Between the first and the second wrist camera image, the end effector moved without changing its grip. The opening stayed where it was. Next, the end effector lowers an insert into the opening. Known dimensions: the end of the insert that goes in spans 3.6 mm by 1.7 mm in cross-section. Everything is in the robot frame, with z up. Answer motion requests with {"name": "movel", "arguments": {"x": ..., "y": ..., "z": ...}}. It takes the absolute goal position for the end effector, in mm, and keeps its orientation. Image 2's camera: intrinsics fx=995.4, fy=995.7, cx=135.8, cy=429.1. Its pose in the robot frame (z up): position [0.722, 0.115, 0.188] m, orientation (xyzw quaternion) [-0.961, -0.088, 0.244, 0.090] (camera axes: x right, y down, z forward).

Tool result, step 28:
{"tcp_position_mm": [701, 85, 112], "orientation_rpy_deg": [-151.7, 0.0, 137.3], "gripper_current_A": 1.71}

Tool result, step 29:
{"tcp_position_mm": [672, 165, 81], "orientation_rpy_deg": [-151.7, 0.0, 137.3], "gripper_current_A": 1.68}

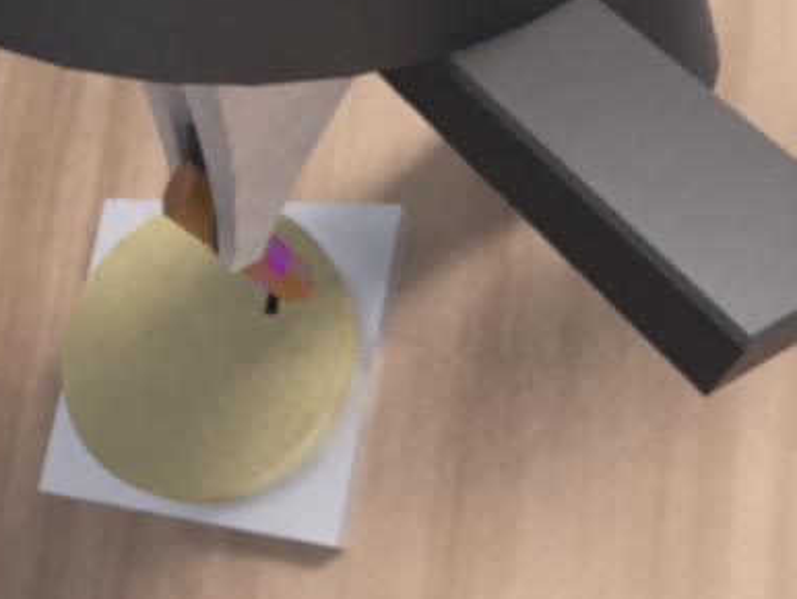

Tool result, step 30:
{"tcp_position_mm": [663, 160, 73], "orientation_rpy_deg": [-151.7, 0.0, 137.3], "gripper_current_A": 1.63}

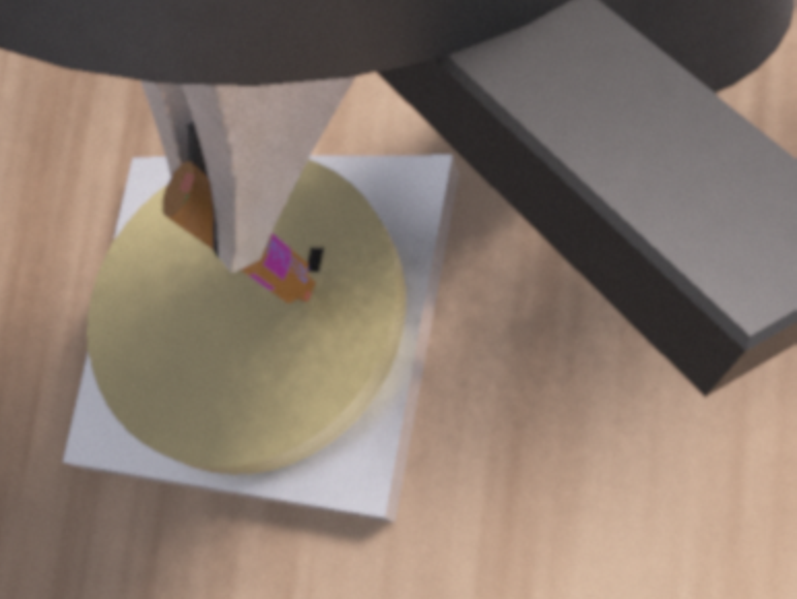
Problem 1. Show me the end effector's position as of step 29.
[672, 165, 81]
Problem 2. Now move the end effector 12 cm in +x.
{"name": "movel", "arguments": {"x": 783, "y": 160, "z": 73}}
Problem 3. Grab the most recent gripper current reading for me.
1.63 A
